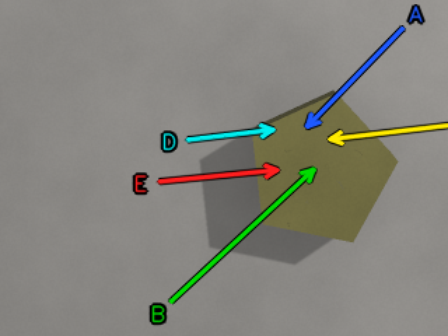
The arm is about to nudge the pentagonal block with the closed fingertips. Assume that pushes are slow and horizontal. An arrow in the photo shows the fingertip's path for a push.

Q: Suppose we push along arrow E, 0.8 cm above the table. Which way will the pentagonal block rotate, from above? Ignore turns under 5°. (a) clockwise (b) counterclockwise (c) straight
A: c
